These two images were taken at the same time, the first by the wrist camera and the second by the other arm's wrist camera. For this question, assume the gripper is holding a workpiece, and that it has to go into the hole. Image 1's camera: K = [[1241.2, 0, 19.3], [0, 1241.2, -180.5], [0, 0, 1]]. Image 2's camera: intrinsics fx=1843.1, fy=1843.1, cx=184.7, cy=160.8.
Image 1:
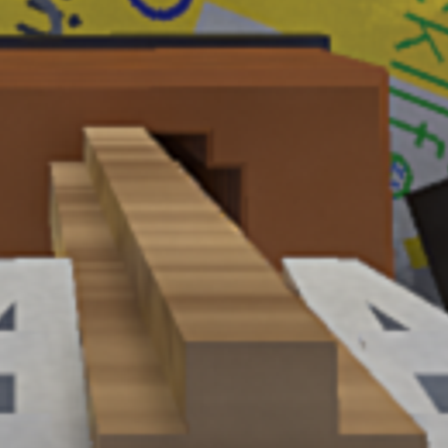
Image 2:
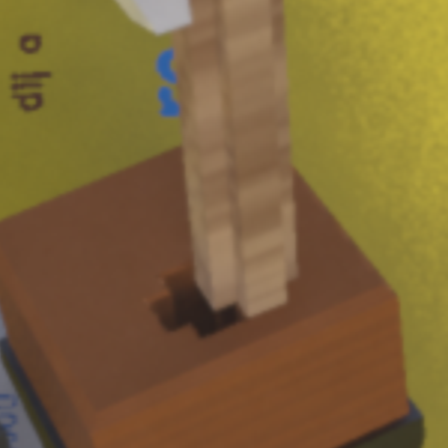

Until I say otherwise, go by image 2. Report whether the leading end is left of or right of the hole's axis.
right
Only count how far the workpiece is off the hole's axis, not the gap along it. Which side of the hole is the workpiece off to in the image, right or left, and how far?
Right, 6.1 mm
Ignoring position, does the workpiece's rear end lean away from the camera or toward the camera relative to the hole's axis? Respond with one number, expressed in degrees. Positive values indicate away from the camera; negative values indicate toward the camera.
-1
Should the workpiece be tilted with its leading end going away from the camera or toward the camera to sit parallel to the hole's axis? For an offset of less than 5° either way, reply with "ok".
ok
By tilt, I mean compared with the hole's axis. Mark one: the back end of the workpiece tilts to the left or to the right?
right
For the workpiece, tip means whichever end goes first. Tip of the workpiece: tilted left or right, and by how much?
Left by 3°
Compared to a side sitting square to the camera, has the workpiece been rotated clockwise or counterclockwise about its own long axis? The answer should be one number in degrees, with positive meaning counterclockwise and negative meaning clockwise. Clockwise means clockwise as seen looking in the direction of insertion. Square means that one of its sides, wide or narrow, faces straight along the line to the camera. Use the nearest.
23
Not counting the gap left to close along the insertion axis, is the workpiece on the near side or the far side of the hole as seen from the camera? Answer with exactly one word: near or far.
far
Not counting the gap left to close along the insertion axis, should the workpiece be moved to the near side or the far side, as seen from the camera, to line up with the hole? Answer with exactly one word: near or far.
near
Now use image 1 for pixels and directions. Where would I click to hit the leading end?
[113, 192]
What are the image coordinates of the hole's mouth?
[176, 202]
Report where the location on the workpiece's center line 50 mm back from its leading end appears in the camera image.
[182, 338]
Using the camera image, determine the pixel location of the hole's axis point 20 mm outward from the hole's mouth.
[220, 253]
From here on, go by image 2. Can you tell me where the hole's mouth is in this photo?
[202, 296]
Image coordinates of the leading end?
[246, 280]
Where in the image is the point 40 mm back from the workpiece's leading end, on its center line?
[229, 43]
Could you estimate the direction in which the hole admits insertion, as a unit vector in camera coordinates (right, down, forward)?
[0.14, 0.73, 0.67]
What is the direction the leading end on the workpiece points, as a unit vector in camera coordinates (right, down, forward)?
[0.07, 0.73, 0.68]
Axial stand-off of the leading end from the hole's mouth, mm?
0.6 mm
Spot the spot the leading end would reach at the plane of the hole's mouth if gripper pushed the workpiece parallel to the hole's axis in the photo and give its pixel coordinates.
[247, 283]
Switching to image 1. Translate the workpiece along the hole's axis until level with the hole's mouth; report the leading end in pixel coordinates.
[112, 191]
